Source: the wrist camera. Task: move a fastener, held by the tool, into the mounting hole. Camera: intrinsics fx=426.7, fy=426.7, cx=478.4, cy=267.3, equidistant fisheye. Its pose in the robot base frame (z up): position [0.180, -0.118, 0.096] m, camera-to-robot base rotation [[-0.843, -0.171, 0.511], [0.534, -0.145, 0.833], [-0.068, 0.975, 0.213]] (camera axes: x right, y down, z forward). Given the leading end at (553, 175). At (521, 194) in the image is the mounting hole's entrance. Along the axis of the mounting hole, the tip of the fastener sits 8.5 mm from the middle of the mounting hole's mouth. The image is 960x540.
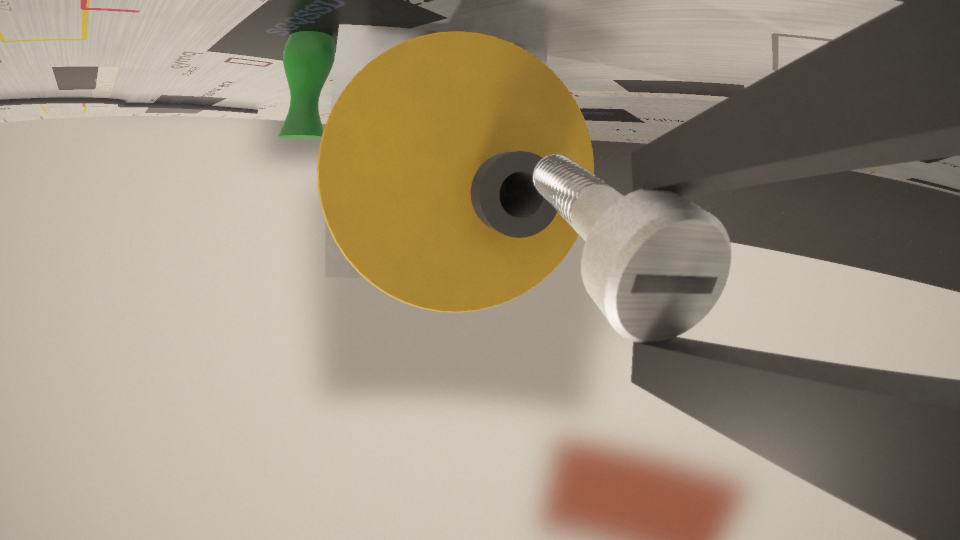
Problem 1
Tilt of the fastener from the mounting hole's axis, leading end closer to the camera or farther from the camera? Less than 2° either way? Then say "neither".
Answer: Farther
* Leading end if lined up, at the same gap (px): (533, 196)
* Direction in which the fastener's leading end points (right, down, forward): [-0.16, -0.46, 0.87]
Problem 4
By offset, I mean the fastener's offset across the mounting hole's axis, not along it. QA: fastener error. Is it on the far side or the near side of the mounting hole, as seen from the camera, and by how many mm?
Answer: Far side, 5.0 mm
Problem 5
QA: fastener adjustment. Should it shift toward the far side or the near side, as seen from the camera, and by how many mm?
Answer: Near side, 5.0 mm
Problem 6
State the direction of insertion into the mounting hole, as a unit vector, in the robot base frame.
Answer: [0.74, 0.67, 0.00]
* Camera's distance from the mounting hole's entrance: 11.8 cm
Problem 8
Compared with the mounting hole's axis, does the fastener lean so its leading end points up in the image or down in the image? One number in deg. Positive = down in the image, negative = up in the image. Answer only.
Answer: -15
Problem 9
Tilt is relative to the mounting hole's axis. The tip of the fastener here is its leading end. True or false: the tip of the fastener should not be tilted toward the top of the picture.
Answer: True
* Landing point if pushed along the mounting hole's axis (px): (540, 174)
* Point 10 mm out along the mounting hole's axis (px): (535, 197)
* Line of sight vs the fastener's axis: 25°
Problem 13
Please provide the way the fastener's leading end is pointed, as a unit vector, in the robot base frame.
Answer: [0.66, 0.71, -0.25]
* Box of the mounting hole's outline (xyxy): [499, 171, 543, 218]
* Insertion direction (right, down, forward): [-0.26, -0.22, 0.94]
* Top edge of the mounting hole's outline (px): (524, 171)
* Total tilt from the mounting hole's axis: 15°
